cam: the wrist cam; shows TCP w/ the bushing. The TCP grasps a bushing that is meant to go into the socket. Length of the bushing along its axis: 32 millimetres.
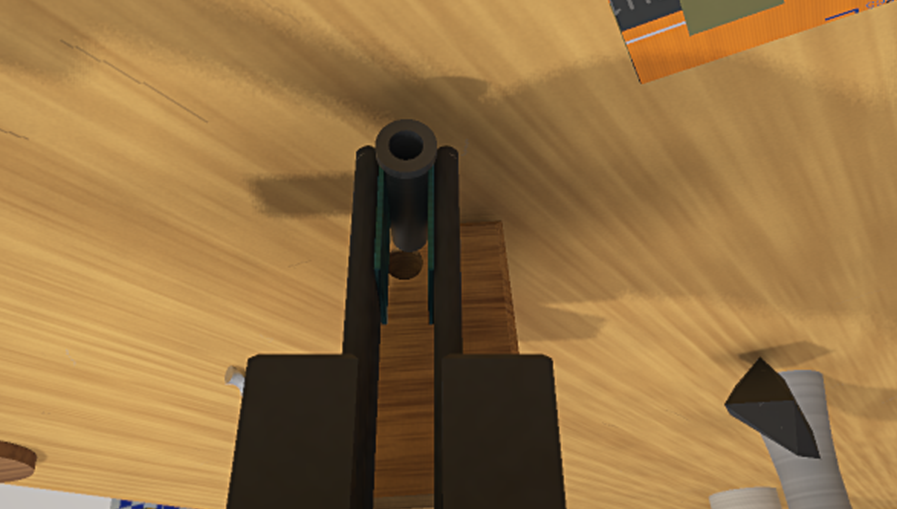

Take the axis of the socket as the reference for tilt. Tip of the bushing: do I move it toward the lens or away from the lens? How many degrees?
Toward the lens, 4°

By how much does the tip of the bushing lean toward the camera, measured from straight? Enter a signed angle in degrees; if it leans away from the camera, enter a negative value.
-4°

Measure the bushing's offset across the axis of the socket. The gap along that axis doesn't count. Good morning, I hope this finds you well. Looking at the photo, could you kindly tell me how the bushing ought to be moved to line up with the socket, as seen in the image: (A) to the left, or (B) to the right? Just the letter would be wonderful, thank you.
A

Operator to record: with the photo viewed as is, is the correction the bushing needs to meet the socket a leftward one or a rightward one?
Leftward

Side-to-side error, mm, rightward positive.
1.4 mm

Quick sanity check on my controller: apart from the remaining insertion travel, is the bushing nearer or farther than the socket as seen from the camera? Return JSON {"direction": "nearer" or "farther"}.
{"direction": "nearer"}

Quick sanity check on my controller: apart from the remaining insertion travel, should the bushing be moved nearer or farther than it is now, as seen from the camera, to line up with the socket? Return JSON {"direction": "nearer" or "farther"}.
{"direction": "farther"}
